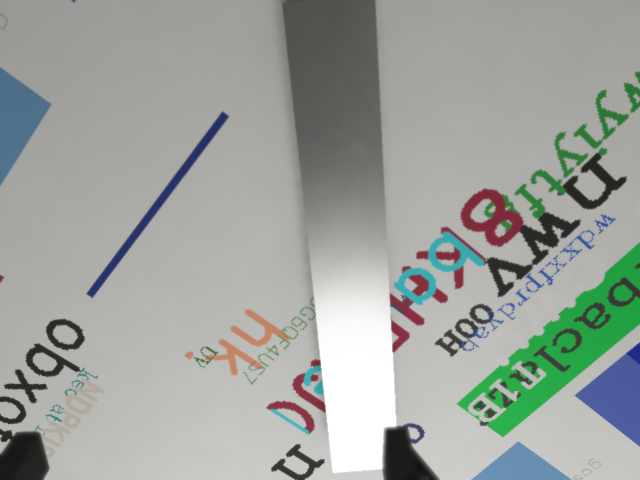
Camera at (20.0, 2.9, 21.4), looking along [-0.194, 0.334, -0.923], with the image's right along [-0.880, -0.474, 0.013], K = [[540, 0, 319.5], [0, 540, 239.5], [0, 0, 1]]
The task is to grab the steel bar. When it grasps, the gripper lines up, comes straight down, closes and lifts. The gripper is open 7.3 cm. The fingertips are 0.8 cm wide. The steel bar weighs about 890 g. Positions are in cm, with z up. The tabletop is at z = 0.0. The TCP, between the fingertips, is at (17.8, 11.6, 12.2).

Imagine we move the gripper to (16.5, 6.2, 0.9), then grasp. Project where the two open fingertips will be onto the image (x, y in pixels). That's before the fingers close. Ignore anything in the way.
(256, 143) and (446, 141)

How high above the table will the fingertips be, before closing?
0.9 cm

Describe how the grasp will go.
It swings in the fingers, since they grip too far from its center of mass.
